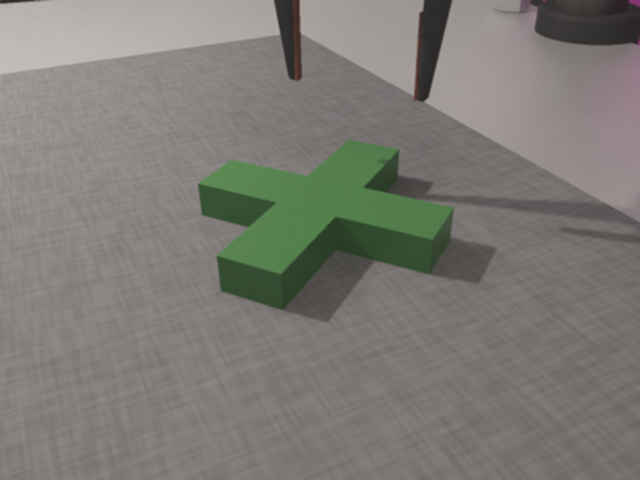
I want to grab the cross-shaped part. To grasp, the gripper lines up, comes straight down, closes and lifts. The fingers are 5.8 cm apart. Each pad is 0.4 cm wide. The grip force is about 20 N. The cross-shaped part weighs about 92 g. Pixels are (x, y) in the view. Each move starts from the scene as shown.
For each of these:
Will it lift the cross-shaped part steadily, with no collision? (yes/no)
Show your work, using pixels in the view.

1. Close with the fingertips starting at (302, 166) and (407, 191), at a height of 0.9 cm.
Way in: clear.
The fingers overlap it by 0.8 cm from their tips.
Width at the pads: 2.8 cm
Once gripped, the pads press on it head-on.
Weight: about 92 g
Center of mass: (320, 211), 3.5 cm horizontally from the middle of where it's gripped
The pads can hold that.
Answer: yes

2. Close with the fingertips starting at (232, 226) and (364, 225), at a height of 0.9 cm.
Way in: a finger hits the cross-shaped part at (364, 207).
Answer: no

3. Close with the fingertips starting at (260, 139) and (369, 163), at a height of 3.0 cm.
Way in: clear.
Between the pads: nothing. They close 1.3 cm short of it.
Answer: no
